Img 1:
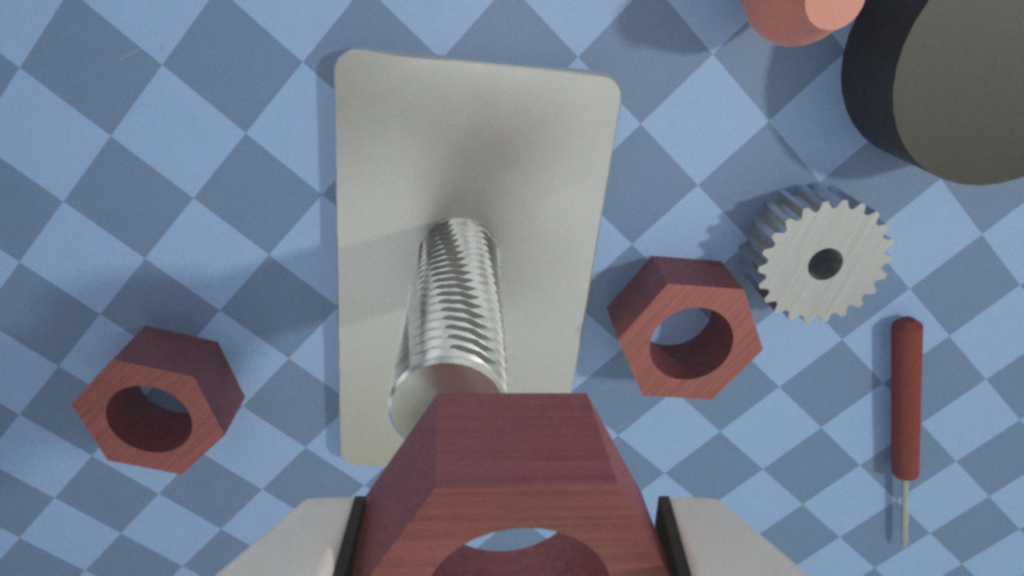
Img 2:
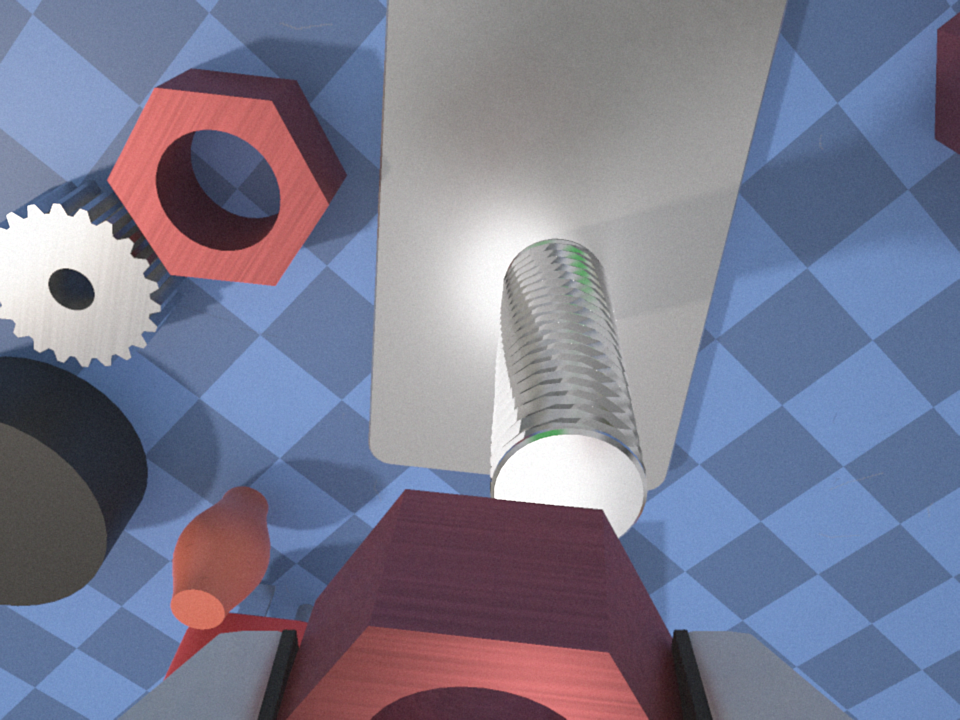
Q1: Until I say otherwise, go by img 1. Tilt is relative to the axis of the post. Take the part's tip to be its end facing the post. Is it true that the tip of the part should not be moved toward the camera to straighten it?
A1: No
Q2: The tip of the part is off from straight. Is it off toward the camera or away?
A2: away
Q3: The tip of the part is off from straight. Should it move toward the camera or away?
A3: toward
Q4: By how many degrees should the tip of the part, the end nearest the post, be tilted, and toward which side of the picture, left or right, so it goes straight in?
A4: 2.6° to the right
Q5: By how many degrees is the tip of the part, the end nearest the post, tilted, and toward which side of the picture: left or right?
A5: 2.6° to the left
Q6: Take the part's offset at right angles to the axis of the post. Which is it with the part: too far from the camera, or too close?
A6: Too close to the camera, 1.0 mm.
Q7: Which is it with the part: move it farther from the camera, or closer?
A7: Move it farther from the camera, 1.0 mm.
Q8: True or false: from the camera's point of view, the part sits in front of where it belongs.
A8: True
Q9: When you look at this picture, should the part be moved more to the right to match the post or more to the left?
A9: left
